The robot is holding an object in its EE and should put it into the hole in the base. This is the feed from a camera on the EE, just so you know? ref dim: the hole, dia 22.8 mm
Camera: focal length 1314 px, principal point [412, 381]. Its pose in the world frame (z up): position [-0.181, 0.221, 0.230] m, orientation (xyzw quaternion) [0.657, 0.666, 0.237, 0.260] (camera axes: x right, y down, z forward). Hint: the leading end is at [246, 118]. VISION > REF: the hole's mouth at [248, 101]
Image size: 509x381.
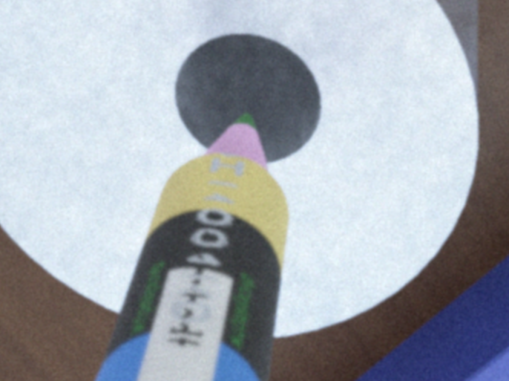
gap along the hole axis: 5.3 mm
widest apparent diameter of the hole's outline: 149 px
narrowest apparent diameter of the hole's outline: 127 px

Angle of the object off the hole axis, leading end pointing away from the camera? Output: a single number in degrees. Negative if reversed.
+10

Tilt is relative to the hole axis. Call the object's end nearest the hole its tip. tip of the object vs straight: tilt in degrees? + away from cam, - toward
+10°

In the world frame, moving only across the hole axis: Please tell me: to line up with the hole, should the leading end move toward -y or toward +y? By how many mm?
-y, 0.4 mm
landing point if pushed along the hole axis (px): [251, 101]
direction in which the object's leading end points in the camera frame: [-0.02, -0.53, 0.85]

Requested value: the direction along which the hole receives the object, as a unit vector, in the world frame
[0.00, 0.00, -1.00]
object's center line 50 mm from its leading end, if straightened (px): [193, 324]

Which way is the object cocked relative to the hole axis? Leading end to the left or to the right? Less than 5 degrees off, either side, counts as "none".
none

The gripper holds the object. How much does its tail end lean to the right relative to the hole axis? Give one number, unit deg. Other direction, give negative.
0

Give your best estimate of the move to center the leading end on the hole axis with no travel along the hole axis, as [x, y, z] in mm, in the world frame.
[-0.1, -0.4, 0.0]
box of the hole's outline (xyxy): [174, 33, 321, 164]
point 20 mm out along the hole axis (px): [230, 170]

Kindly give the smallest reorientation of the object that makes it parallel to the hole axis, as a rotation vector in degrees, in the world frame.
[3, 9, 0]
